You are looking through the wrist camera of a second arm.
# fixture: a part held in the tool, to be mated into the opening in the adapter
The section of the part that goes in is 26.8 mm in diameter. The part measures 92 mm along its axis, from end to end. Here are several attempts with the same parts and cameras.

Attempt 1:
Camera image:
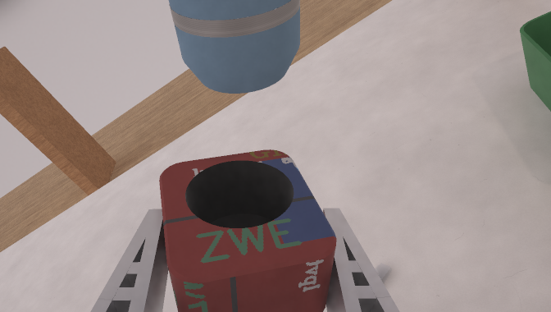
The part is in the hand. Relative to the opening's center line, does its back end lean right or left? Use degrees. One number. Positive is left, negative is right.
5
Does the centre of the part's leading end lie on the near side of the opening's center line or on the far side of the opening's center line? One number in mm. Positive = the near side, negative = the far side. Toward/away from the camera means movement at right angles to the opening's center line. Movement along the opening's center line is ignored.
-7.7
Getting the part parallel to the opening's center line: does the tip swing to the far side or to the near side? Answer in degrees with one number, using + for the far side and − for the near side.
-6
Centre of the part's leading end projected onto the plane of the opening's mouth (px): (246, 173)

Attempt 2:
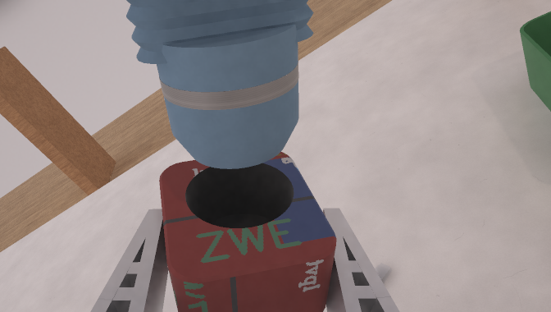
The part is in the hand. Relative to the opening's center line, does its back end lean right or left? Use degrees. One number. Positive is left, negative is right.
4
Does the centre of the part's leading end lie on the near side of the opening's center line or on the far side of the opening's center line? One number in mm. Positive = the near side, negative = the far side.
9.2
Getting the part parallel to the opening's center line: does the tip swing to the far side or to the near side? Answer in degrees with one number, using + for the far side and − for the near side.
3
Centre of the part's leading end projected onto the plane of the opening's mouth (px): (240, 213)

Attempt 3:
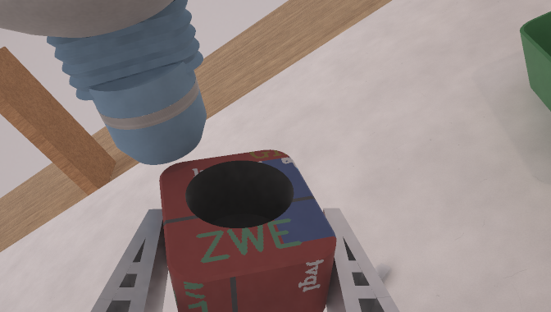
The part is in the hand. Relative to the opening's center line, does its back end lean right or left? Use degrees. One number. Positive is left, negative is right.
10
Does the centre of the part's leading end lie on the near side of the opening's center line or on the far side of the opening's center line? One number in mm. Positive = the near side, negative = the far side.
-18.5
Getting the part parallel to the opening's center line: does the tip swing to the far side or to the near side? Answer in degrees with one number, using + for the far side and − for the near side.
-3
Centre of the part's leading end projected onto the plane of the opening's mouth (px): (170, 160)

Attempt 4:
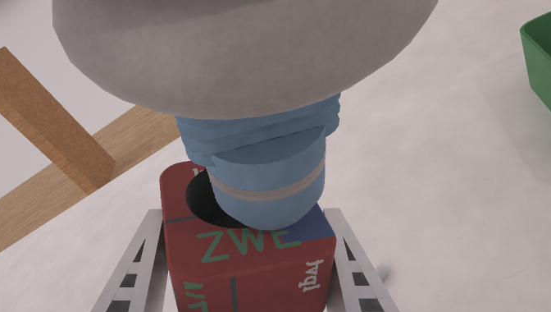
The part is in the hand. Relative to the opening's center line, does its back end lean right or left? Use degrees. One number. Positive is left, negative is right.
6
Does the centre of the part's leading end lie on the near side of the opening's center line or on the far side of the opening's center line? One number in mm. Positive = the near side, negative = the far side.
6.4
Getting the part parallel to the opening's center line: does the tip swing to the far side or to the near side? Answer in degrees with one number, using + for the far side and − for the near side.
-9
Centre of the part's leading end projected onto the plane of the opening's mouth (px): (270, 205)

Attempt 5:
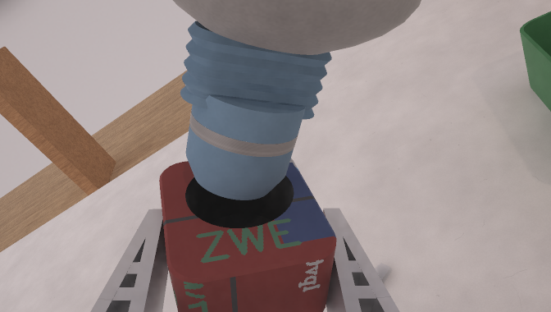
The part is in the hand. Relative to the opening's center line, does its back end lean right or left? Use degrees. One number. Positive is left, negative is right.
-13
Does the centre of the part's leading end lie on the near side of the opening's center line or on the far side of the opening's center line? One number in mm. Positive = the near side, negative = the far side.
-2.0
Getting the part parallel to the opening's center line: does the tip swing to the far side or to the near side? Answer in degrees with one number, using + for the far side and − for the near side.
6
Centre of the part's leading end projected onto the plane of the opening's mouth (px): (233, 186)

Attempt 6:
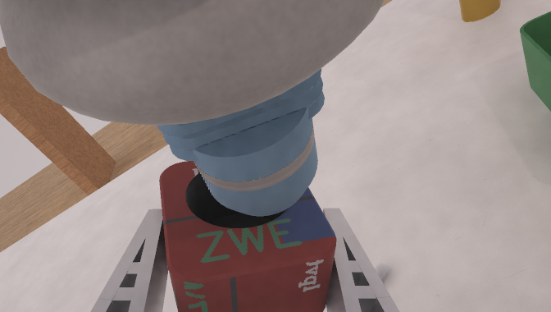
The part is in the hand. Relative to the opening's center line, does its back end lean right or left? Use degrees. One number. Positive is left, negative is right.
12
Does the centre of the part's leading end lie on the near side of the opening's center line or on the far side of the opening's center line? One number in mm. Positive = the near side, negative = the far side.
5.4
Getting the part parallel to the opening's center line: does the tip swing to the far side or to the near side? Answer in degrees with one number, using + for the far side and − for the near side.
-14
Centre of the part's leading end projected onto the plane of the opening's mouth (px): (265, 203)

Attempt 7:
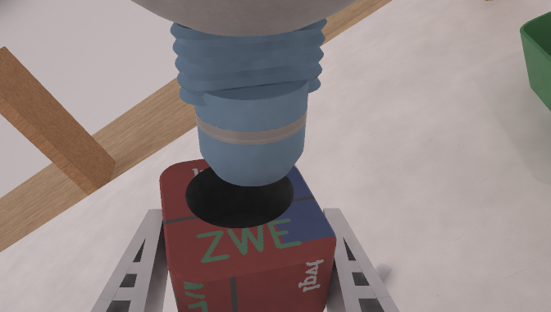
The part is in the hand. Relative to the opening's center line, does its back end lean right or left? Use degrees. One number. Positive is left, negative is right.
0
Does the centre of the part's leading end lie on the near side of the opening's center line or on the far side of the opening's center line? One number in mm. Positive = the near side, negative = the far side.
-3.8
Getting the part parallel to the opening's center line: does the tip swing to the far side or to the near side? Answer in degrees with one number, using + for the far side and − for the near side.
0
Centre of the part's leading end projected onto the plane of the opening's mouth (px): (252, 181)

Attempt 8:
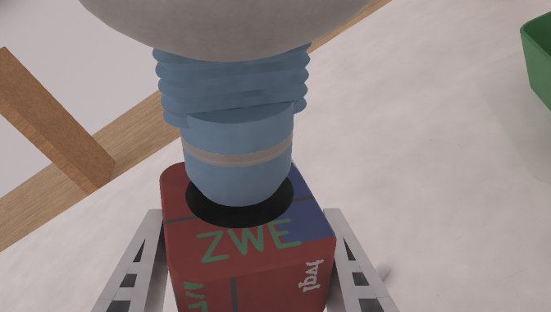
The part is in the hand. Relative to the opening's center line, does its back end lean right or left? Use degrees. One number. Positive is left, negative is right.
0
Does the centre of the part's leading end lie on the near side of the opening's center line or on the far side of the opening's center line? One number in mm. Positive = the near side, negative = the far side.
0.0
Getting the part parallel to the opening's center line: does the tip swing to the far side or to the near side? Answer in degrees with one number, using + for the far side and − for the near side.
0
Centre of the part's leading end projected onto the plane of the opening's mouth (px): (239, 190)
